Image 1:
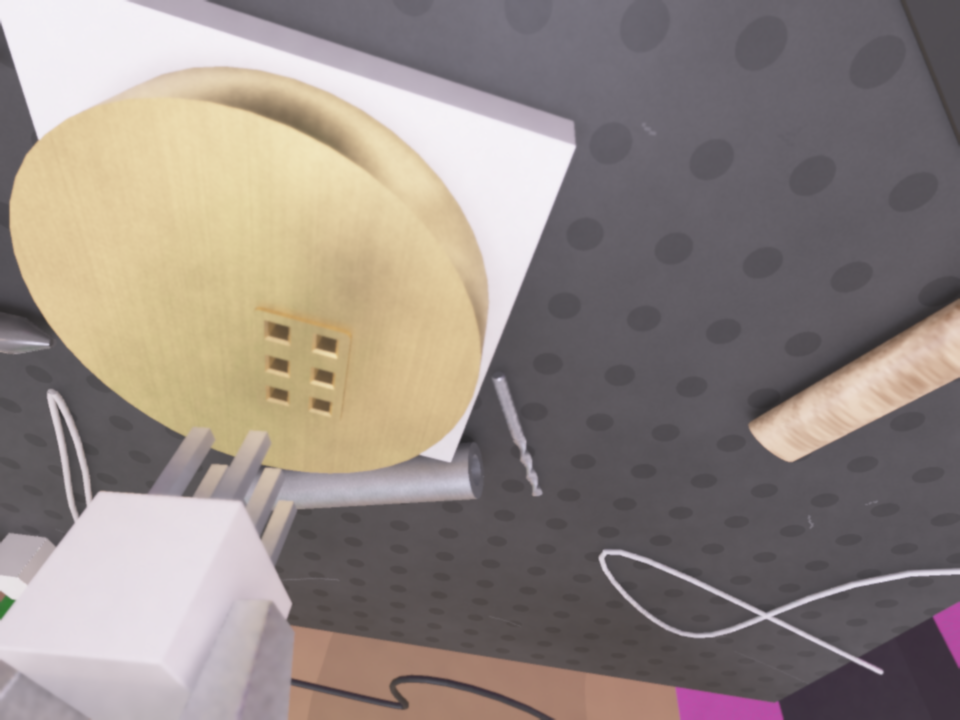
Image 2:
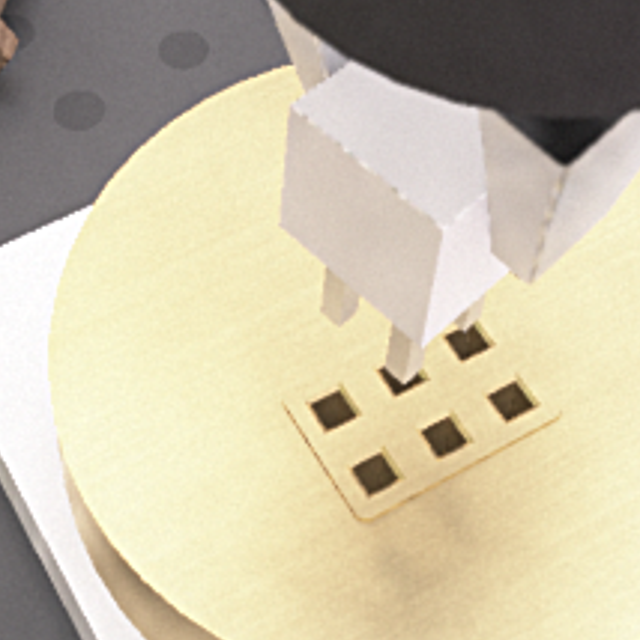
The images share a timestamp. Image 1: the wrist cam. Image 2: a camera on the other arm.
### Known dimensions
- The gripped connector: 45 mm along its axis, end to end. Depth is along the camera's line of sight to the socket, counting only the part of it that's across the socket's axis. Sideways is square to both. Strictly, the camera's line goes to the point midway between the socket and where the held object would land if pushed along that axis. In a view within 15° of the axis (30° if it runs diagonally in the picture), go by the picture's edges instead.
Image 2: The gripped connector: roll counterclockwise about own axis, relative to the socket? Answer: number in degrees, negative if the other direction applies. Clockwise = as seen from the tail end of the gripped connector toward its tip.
15.0

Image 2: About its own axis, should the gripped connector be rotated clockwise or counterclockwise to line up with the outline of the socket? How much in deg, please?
Clockwise, 15.0°

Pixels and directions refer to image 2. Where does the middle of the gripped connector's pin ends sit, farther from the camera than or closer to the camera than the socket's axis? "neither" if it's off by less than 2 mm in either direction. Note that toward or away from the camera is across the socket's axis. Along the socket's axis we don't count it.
neither

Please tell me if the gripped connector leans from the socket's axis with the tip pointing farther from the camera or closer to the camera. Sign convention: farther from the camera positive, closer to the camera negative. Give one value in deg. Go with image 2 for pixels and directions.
-0.8

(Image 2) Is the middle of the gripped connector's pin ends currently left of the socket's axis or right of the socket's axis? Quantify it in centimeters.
Left, 0.05 cm

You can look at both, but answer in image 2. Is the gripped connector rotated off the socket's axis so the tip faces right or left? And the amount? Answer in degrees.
Left, 2.8°
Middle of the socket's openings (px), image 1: (300, 372)
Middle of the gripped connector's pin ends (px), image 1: (248, 471)
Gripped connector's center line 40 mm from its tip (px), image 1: (146, 670)
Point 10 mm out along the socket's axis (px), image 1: (285, 399)
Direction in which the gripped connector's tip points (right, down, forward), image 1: [0.08, -0.64, 0.76]
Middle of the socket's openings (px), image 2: (422, 402)
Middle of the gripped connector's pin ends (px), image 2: (430, 288)
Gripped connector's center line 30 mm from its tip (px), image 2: (455, 156)
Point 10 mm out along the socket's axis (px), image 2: (425, 367)
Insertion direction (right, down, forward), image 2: [-0.01, 0.69, 0.72]
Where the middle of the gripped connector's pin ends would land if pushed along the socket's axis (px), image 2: (418, 404)
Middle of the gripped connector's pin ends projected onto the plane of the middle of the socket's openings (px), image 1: (299, 373)
